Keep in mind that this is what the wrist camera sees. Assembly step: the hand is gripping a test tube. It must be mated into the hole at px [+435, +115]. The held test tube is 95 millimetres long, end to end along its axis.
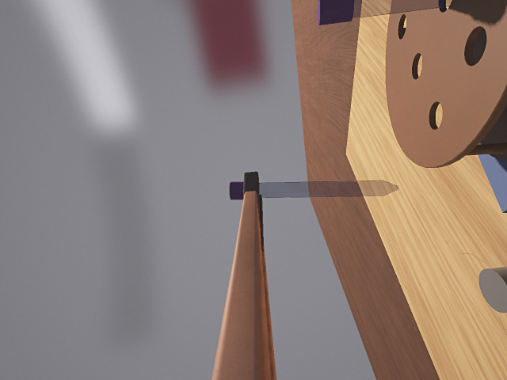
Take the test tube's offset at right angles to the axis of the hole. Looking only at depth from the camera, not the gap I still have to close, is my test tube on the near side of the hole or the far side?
It's on the far side.
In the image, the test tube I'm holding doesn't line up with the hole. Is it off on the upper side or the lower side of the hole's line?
lower
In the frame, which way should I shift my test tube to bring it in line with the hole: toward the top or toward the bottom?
top
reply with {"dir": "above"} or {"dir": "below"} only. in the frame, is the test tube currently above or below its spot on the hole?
{"dir": "below"}
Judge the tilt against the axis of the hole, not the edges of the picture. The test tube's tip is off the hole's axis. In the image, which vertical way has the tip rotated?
Down
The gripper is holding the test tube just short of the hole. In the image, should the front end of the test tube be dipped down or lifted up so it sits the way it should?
up
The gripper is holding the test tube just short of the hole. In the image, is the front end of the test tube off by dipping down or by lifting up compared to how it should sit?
down
